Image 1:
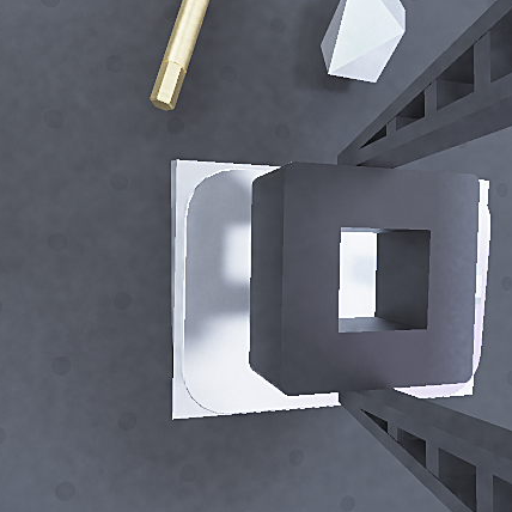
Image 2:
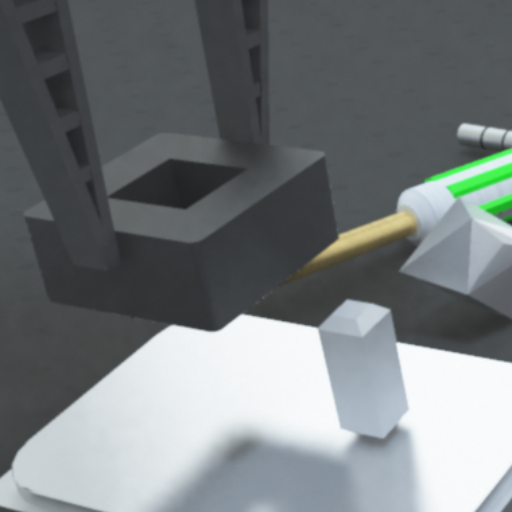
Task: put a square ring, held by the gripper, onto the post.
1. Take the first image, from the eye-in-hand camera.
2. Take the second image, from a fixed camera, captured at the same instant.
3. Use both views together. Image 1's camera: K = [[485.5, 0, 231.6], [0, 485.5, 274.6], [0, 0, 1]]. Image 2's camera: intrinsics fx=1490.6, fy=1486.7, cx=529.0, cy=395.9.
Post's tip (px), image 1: [472, 286]
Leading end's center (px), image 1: [338, 275]
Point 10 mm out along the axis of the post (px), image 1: [507, 292]
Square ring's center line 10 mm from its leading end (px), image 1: [364, 277]
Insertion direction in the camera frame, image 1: [-0.28, -0.10, 0.96]
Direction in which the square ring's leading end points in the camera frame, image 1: [-0.28, -0.05, 0.96]
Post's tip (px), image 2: [351, 309]
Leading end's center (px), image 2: [197, 268]
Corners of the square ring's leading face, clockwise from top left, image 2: [44, 301], [180, 212], [343, 237], [217, 335]
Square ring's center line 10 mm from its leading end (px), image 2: [185, 218]
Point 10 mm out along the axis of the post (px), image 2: [340, 258]
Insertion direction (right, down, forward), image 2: [0.11, 0.82, 0.56]
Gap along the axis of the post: 1 mm
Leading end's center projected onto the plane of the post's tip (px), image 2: [198, 274]
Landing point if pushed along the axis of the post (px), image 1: [335, 274]
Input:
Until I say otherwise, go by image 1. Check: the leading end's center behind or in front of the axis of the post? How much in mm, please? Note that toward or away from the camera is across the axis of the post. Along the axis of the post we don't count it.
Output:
In front, 35 mm
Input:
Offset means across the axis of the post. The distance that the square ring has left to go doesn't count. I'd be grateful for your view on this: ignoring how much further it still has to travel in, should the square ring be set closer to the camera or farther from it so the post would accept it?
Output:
farther
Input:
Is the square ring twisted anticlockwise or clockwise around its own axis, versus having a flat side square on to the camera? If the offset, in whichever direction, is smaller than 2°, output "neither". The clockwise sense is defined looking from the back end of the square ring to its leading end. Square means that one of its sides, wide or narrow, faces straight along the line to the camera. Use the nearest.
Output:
Anticlockwise
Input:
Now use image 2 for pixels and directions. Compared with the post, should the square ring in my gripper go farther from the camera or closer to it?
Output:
It should go closer to the camera.
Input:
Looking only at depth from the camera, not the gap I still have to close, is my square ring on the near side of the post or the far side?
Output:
It's on the far side.
